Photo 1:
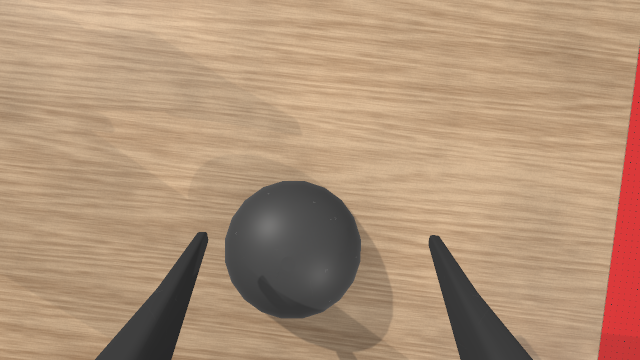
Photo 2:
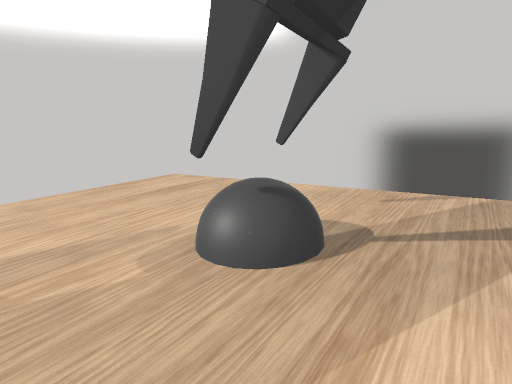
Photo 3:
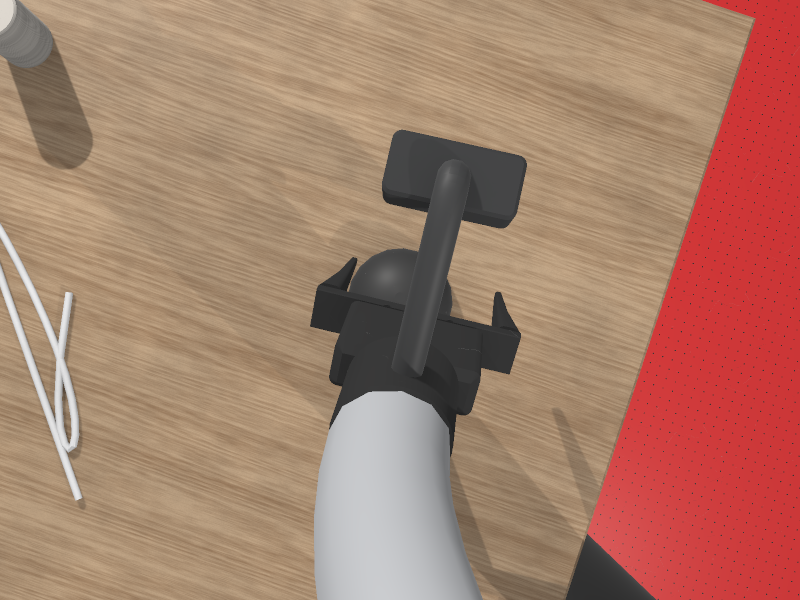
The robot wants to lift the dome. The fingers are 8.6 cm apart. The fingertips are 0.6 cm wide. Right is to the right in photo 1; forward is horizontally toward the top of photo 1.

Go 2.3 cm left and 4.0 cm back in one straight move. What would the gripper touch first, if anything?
Nothing
